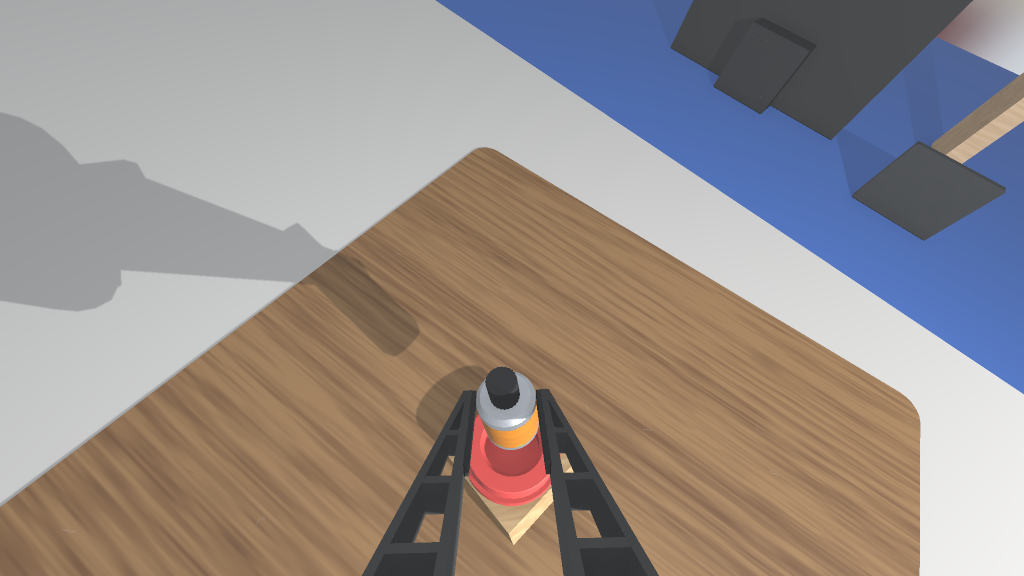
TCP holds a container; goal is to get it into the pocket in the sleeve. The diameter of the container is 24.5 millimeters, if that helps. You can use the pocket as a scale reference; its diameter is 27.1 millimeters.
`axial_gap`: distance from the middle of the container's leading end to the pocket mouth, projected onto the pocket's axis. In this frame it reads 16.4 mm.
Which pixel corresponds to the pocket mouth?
(511, 442)
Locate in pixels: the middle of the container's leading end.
(512, 424)
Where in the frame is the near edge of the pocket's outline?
(511, 472)
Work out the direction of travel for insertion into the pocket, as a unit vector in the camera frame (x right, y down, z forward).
[0.00, 0.67, 0.74]
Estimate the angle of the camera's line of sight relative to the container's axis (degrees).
23
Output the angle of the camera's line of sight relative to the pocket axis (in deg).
20
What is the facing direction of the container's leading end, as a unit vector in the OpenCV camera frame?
[0.10, 0.67, 0.74]
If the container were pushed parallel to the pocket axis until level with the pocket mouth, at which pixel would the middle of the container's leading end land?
(512, 437)
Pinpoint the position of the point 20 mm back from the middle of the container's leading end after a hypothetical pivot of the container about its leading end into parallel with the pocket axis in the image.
(512, 404)
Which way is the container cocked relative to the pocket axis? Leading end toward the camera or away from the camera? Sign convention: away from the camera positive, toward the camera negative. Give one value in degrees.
0
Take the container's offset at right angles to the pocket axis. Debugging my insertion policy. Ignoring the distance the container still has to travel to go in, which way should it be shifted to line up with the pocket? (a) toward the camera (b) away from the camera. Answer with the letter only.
a
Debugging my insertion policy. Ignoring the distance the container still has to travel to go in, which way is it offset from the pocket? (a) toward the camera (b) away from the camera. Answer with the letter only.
b
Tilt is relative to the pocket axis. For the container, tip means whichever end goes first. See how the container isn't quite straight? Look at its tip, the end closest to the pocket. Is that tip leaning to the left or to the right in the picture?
Right
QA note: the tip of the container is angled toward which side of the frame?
Right
